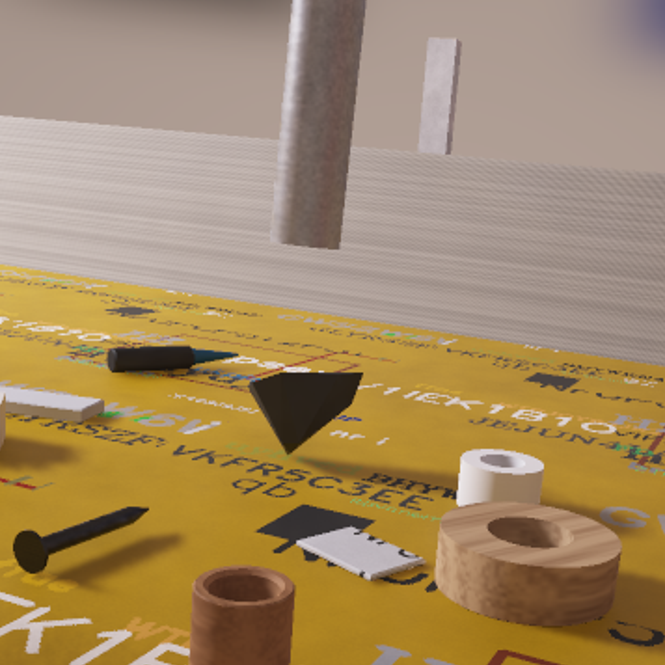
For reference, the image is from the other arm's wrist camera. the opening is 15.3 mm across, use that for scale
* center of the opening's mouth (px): (244, 584)
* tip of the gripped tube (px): (304, 245)
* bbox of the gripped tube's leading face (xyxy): [269, 240, 339, 249]
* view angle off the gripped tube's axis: 87 deg
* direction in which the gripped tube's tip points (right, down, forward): [-0.12, 0.97, 0.19]
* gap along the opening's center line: 73 mm
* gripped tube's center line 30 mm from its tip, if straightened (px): (315, 80)
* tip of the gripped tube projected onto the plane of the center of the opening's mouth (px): (280, 602)
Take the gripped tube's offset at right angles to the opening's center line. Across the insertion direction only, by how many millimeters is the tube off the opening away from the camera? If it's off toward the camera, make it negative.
-8 mm
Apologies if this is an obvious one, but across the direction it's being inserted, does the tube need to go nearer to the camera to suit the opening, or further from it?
further
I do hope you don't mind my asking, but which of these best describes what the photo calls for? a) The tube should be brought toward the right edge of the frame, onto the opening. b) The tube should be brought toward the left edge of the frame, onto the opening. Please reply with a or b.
b
